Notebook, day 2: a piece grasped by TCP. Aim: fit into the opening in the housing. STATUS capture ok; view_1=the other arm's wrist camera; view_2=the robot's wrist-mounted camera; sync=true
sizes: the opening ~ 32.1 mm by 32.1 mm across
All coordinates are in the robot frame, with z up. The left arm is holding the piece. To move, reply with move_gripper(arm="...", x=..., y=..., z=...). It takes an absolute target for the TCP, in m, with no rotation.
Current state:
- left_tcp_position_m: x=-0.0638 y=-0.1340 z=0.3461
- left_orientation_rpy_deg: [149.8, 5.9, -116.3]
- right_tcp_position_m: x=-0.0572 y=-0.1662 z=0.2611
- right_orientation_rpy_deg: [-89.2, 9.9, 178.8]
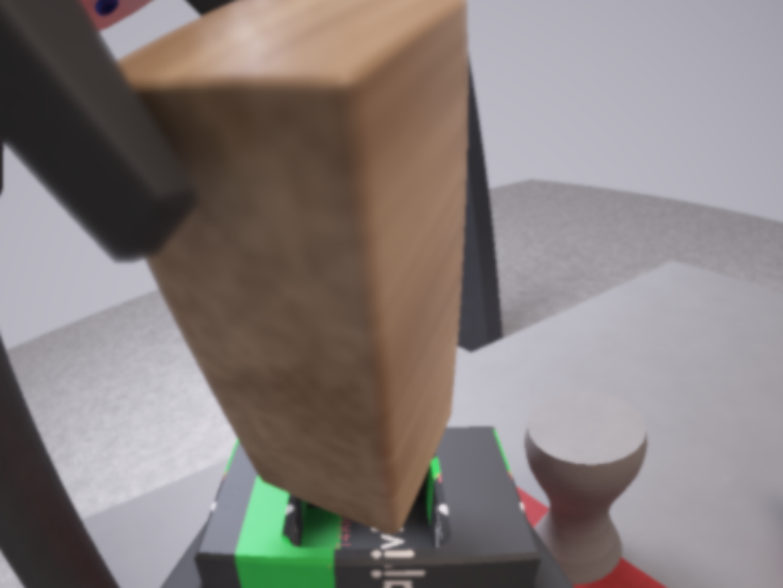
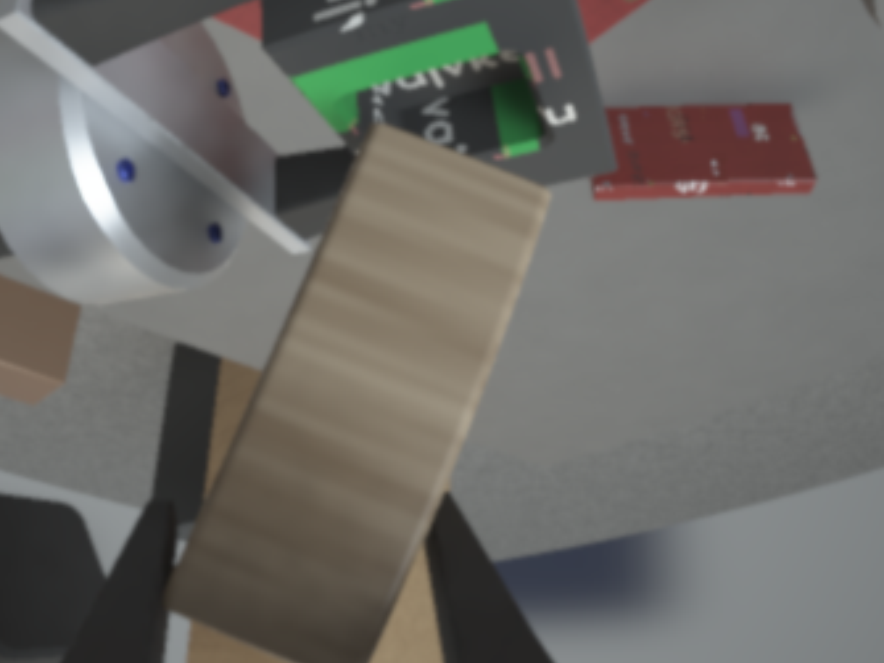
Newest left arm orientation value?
[149.8, 5.9, -116.3]
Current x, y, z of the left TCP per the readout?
x=-0.0638 y=-0.1340 z=0.3461
